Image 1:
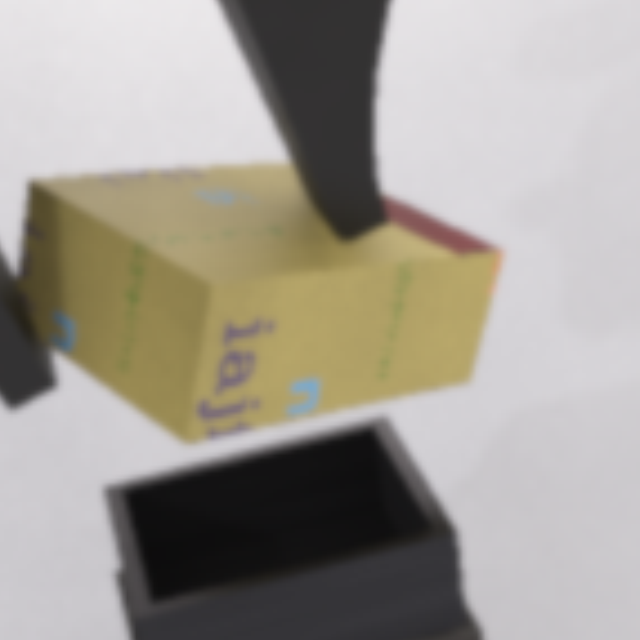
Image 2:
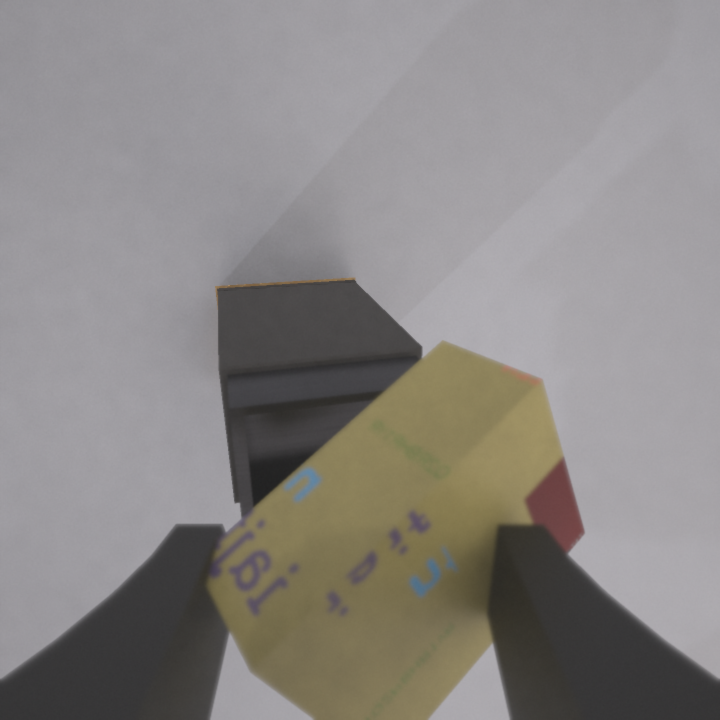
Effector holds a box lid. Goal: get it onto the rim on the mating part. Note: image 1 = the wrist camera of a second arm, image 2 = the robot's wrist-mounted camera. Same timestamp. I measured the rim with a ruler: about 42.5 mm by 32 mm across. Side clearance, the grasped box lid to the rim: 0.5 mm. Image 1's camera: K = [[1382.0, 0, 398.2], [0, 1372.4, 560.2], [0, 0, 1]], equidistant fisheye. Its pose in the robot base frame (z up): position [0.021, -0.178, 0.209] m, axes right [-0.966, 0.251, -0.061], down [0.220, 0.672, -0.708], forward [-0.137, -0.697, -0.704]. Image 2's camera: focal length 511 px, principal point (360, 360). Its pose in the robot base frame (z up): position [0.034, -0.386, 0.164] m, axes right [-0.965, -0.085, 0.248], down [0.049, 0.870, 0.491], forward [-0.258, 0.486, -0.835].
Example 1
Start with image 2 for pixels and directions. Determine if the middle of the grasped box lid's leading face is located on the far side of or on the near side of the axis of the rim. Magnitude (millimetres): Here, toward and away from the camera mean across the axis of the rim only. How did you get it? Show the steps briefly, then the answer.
Image 2: leading end at (377, 511), rim at (342, 464)
Image 1: leading end at (244, 351), rim at (269, 508)
Let g be the gap along the axis, d the offset away from image 2's camera, and s the offset to the right in image 2
s ≈ 2.6 mm
In image 2 it looks 9.2 mm out along the axis: 0.59 g + 0.81 d - 0.02 s = 9.2
In image 1 it looks 20.5 mm out along the axis: 0.83 g - 0.51 d + 0.24 s = 20.5
Solving: g = 21.4 mm, d = -4.2 mm
Answer: near side, 4.2 mm
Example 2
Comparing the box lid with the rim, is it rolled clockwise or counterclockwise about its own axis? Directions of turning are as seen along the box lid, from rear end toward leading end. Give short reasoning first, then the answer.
Across its leading end, its midline runs from (264, 621) to (473, 417)
Matched to the rim, that would run from (240, 572) to (479, 465)
So it's rolled about 28° counterclockwise
Answer: counterclockwise
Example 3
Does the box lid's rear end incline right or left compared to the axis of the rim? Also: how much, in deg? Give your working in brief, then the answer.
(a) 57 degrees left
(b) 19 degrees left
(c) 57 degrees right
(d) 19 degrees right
Leading end at (377, 511)
10 mm back along its center line: (415, 546)
If it were straight, that would be at (396, 554)
The difference has a component of 21.5 px right
At about 6.71 px/mm, that's 21.5 / 6.71 = 3.2 mm
Its rear end leans asin(3.2 / 10) = 19° that way, so its leading end points left
Answer: d
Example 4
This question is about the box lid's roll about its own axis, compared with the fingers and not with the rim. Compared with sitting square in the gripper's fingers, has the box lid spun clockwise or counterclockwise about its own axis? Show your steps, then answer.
Across its leading end, its midline runs from (264, 621) to (473, 417)
Square in the fingers, that would run from (240, 570) to (479, 466)
So it's rolled about 28° counterclockwise
Answer: counterclockwise
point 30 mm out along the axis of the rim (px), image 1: (232, 311)
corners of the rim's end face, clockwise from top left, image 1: (102, 486), (386, 414), (458, 532), (133, 619)
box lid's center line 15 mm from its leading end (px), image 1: (264, 243)
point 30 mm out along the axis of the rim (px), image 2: (385, 572)
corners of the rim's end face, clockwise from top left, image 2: (228, 408), (443, 383), (434, 510), (244, 543)
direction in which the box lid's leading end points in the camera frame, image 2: [-0.56, -0.30, 0.78]
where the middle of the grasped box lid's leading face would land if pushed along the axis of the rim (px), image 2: (347, 443)
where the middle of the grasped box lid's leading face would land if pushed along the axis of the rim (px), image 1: (270, 487)
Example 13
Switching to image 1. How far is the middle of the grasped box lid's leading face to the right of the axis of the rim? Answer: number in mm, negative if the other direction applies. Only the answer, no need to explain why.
0.5
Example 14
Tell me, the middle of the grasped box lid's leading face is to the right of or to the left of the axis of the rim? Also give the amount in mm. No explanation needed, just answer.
right, 0.5 mm
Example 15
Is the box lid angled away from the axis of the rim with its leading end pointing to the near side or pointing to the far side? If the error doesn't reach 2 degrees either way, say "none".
near side
